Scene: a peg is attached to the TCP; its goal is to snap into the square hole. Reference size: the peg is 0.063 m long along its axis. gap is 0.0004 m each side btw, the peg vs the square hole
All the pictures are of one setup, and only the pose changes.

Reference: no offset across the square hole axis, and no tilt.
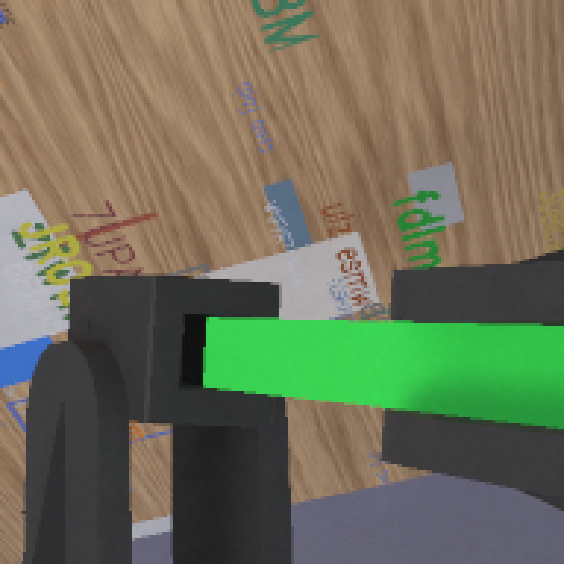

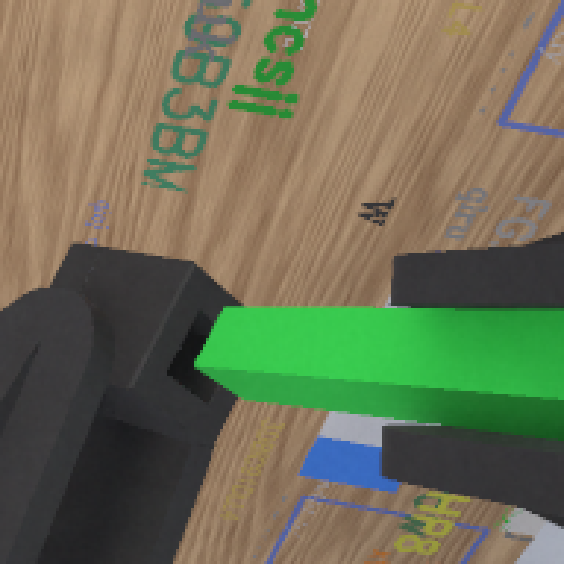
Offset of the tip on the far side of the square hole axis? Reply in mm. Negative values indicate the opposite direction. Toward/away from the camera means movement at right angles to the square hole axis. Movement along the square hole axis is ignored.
-4.5

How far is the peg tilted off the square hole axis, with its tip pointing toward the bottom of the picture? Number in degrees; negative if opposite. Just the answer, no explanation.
5

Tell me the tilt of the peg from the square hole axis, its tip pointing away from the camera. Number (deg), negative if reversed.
17

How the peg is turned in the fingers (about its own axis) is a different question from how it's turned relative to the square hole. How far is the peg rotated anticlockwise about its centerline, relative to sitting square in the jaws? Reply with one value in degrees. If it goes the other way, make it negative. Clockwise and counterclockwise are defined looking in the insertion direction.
-28

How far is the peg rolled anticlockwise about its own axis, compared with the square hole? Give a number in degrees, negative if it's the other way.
-1
